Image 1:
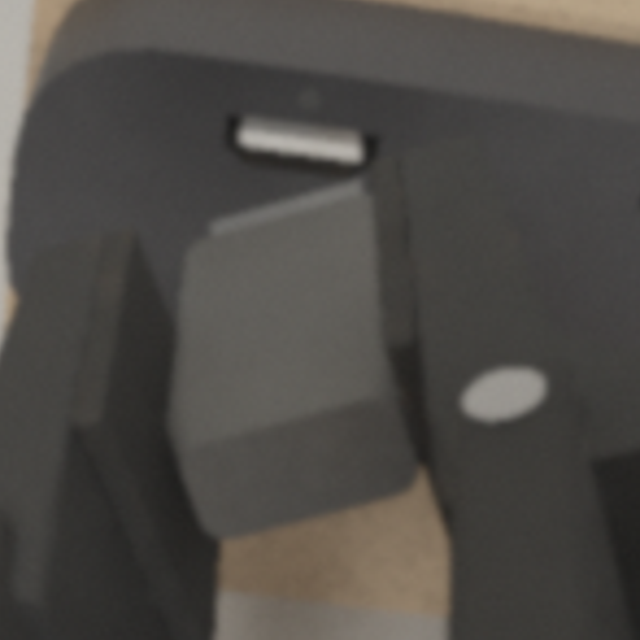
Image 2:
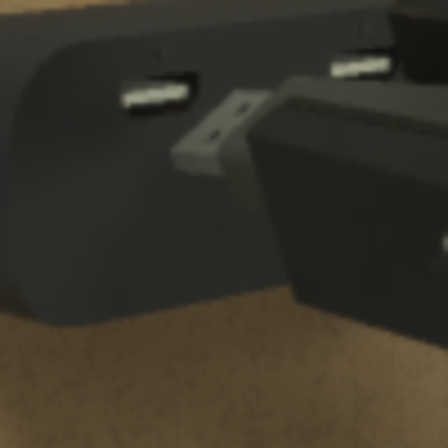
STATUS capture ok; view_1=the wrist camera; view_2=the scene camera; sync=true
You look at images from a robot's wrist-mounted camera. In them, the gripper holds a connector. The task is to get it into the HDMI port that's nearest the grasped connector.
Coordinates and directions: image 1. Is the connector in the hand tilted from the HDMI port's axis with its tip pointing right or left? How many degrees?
left, 1°
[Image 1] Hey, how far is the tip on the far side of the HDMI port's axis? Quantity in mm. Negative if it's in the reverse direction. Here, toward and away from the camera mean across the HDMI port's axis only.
4
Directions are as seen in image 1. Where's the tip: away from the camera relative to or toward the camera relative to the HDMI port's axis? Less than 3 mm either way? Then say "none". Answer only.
away
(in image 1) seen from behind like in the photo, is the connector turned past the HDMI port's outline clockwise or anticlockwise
anticlockwise
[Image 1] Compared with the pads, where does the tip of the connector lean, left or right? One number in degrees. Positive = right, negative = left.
-2
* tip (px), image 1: (293, 222)
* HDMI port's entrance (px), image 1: (300, 148)
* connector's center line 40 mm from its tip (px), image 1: (299, 437)
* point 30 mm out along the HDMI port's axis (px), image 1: (301, 301)
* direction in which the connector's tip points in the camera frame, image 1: [-0.02, -0.45, 0.89]
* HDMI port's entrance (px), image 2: (160, 95)
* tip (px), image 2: (207, 136)
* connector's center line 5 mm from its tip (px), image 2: (239, 139)
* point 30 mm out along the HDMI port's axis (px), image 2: (356, 126)
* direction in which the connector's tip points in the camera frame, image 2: [-0.65, 0.06, 0.76]
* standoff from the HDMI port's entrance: 8 mm
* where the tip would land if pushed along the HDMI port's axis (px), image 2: (160, 128)
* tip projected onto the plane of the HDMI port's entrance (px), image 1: (293, 187)
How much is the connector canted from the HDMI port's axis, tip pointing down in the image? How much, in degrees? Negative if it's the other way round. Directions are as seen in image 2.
3
